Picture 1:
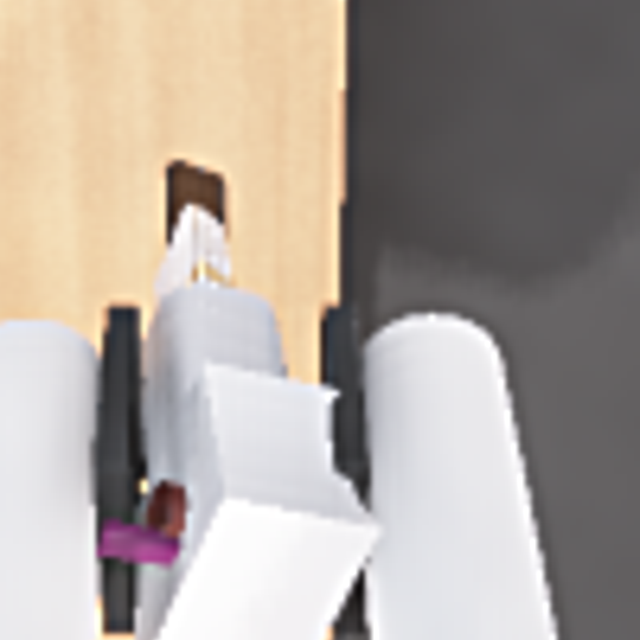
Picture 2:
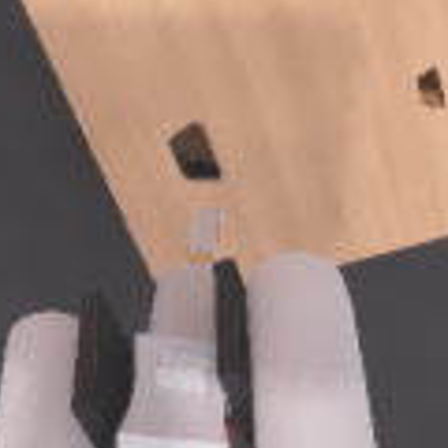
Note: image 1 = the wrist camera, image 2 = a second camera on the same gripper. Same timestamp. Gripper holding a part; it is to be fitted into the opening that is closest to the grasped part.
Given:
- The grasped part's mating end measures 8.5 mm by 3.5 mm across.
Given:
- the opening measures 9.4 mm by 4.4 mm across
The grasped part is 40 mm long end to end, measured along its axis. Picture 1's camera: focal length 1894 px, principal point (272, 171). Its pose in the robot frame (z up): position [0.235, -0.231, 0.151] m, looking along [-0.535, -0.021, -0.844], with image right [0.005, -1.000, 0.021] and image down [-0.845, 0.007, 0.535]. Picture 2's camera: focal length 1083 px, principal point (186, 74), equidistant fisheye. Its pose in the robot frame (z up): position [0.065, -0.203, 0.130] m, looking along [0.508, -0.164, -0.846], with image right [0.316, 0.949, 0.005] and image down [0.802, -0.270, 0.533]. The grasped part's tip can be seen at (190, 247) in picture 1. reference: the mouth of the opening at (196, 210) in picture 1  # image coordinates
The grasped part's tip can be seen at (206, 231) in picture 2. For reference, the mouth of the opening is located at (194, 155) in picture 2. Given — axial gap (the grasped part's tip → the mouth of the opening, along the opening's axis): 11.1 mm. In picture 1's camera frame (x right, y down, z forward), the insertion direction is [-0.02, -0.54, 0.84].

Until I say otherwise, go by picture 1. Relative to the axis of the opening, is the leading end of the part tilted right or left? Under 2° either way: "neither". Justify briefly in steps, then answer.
Leading end at (190, 247)
30 mm back along its center line: (232, 511)
If it were straight, that would be at (183, 506)
The difference has a component of 49.3 px right
At about 15.13 px/mm, that's 49.3 / 15.13 = 3.3 mm
Its tail end leans asin(3.3 / 30) = 6° that way, so its leading end points left
Answer: Left

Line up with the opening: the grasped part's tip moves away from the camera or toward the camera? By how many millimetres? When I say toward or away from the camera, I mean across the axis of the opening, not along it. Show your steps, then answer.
Picture 1: leading end at (190, 247), opening at (196, 210)
Picture 2: leading end at (206, 231), opening at (194, 155)
Let g be the gap along the axis, d the offset away from picture 1's camera, and s the offset to the right in picture 1
s ≈ -0.4 mm
In picture 1 it looks 3.0 mm out along the axis: 0.55 g + 0.83 d = 3.0
In picture 2 it looks 9.5 mm out along the axis: 0.59 g - 0.78 d + 0.21 s = 9.5
Solving: g = 11.2 mm, d = -3.8 mm
Answer: 3.8 mm away

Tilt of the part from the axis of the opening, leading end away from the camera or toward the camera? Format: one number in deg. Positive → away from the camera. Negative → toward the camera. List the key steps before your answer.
Leading end at (190, 247)
30 mm back along its center line: (232, 511)
If it were straight, that would be at (183, 506)
The difference has a component of 5.7 px away from the camera
At about 11.34 px/mm, that's 5.7 / 11.34 = 0.5 mm
Its tail end leans asin(0.5 / 30) = 1° that way, so its leading end points toward the camera
Answer: -1

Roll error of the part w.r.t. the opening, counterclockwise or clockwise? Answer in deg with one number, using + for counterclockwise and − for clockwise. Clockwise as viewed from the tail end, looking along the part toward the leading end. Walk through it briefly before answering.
Across its leading end, its midline runs from (169, 242) to (211, 252)
Matched to the opening, that would run from (168, 249) to (212, 246)
So it's rolled about 21° clockwise
Answer: -21

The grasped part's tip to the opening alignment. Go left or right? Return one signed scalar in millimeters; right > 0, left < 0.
+0.4
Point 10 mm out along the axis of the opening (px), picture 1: (194, 278)
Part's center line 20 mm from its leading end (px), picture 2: (190, 349)
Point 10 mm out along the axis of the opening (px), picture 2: (195, 203)
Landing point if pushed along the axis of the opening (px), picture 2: (204, 176)
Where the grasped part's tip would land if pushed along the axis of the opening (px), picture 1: (192, 172)

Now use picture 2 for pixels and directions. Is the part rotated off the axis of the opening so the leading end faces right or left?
Right

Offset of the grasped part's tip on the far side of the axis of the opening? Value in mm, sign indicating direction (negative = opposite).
+3.6

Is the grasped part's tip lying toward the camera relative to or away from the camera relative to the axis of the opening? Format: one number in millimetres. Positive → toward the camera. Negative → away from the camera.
-3.6
